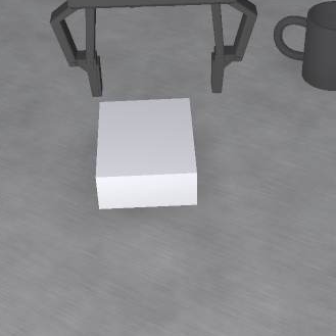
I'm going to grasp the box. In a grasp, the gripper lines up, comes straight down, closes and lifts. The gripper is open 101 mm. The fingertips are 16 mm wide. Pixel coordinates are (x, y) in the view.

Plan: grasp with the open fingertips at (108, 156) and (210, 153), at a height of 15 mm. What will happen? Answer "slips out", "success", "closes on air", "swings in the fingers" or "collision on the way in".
collision on the way in
